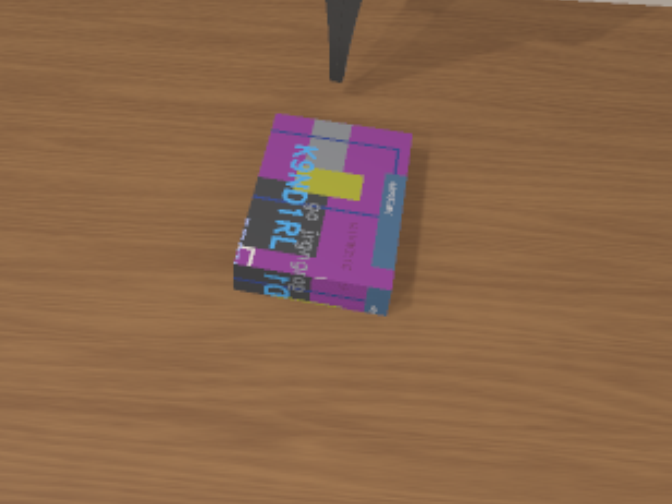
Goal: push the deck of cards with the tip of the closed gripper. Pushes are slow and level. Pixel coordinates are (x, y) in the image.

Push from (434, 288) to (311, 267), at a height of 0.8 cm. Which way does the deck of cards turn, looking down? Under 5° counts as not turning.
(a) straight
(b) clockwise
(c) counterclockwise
b
